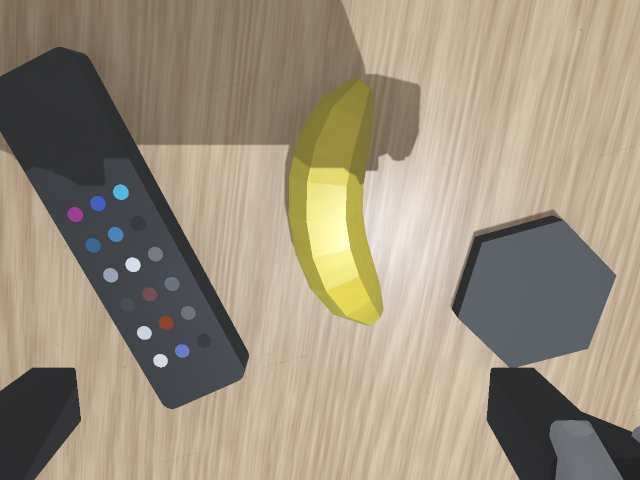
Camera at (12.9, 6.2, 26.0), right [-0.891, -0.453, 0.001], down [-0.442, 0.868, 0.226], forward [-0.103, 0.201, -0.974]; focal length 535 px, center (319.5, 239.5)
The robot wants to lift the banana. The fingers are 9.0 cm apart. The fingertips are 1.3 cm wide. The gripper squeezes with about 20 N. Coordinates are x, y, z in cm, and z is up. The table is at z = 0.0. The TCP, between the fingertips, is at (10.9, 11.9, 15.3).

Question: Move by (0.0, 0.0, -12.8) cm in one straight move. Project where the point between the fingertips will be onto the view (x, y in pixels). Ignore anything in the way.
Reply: (302, 251)

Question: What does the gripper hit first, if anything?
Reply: Nothing
